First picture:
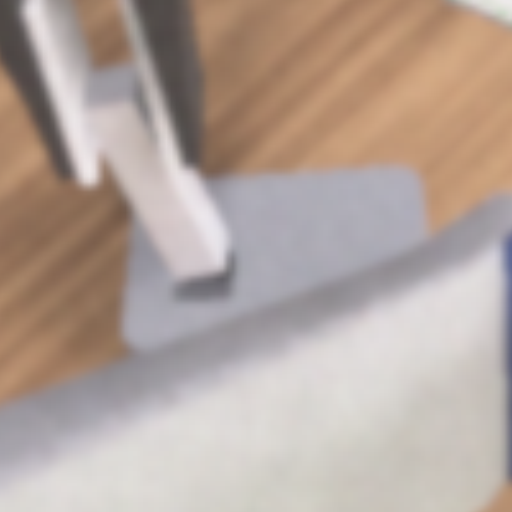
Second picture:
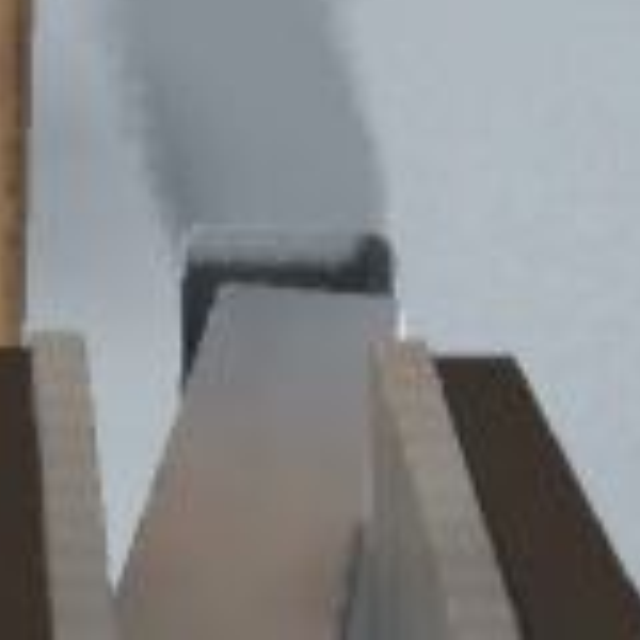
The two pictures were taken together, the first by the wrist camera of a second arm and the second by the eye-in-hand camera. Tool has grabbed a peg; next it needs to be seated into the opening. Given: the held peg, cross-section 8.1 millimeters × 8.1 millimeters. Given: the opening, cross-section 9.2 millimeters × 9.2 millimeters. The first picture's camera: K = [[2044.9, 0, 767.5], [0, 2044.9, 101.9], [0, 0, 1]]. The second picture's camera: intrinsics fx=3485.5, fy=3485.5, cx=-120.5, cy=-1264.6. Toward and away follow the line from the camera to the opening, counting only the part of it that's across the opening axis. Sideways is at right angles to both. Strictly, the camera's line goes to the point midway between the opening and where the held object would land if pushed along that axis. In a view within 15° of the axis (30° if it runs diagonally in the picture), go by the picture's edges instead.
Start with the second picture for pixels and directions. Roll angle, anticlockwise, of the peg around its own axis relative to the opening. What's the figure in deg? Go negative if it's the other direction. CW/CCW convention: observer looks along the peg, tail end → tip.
1
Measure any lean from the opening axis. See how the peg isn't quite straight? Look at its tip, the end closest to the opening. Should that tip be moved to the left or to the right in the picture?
Left
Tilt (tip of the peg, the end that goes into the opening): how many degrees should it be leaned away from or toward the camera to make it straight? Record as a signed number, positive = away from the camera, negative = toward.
-8°
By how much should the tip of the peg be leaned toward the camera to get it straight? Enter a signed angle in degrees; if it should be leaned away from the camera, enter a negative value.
8°
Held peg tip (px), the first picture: (201, 256)
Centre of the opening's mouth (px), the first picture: (202, 276)
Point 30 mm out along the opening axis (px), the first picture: (169, 154)
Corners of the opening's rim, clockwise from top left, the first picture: (174, 255), (234, 250), (231, 297), (171, 302)
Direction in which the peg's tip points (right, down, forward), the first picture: [0.16, 0.70, 0.70]
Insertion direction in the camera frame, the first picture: [-0.04, 0.66, 0.75]
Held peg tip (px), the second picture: (310, 388)
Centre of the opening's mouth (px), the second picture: (285, 336)
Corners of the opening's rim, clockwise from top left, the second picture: (184, 228), (391, 235), (386, 444), (178, 437)
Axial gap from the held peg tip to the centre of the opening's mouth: 5.1 mm
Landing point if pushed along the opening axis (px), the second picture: (297, 336)
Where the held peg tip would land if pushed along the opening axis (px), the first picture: (206, 275)
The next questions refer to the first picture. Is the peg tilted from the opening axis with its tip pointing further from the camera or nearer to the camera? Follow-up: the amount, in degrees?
8° nearer
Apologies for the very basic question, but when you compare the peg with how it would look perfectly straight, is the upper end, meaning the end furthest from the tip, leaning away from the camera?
Yes
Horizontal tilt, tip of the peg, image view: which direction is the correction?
Left
